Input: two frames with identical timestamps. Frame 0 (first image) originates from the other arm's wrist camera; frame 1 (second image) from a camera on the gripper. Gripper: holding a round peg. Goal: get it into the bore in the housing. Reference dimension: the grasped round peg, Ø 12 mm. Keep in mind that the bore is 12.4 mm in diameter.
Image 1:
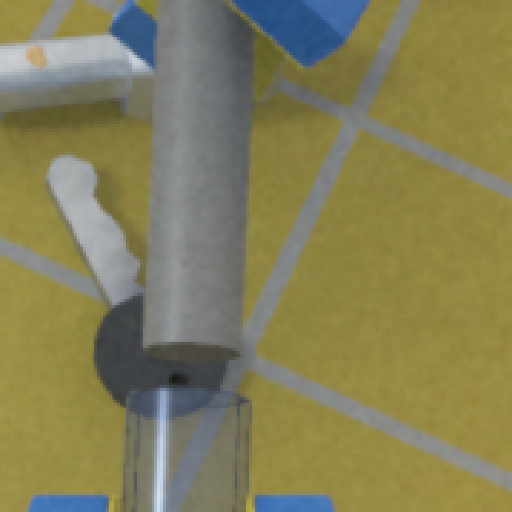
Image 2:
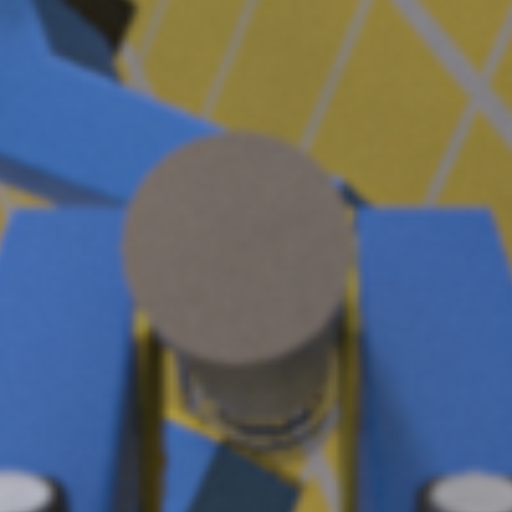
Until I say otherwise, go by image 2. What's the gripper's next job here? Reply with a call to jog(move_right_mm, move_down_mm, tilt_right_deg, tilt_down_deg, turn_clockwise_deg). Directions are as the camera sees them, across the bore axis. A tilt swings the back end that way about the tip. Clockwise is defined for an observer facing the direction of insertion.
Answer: jog(0.0, -0.1, 0, 0, 0)
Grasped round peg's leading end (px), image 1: (192, 352)
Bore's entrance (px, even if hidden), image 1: (189, 397)
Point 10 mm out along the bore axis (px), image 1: (192, 315)
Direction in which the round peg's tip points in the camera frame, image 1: [-0.04, 1.00, -0.02]
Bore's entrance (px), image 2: (261, 354)
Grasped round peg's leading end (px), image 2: (261, 351)
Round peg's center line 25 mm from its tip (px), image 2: (256, 330)
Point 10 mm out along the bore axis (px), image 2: (260, 346)
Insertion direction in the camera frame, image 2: [0.03, 0.02, 1.00]
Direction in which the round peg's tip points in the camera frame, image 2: [0.04, 0.02, 1.00]
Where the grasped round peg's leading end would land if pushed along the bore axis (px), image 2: (261, 356)
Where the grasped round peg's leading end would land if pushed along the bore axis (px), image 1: (190, 397)
